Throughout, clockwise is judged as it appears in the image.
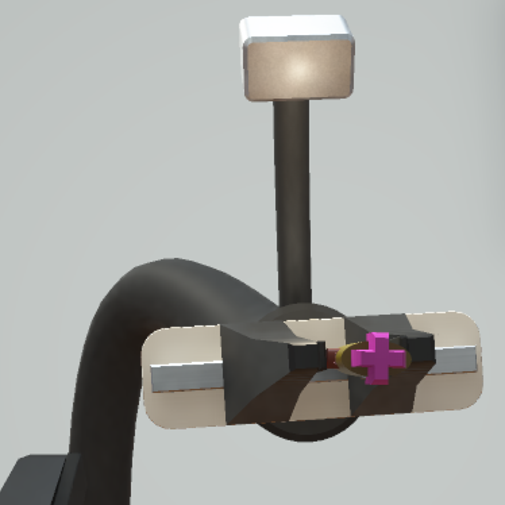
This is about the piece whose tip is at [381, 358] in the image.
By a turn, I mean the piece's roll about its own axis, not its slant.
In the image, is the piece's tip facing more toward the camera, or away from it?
toward
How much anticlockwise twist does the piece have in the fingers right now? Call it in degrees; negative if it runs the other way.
-4.8
